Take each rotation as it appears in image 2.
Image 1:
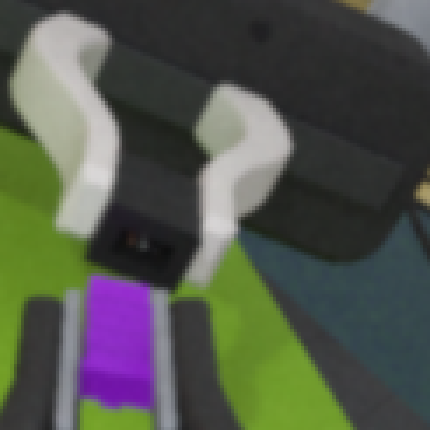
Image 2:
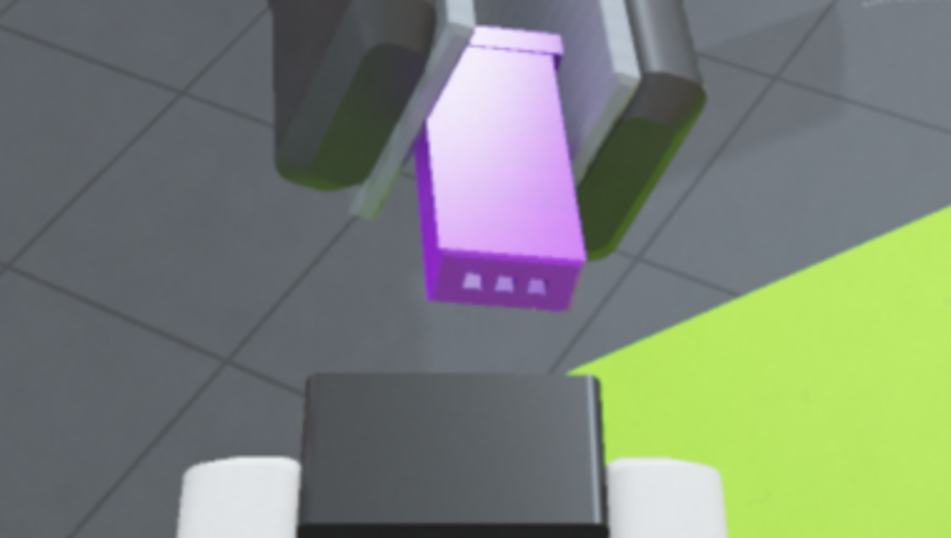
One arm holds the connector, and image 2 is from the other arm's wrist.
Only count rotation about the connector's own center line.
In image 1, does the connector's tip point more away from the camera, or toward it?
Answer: Away
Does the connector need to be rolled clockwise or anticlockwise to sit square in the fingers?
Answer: Clockwise
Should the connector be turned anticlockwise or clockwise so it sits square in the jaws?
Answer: Clockwise
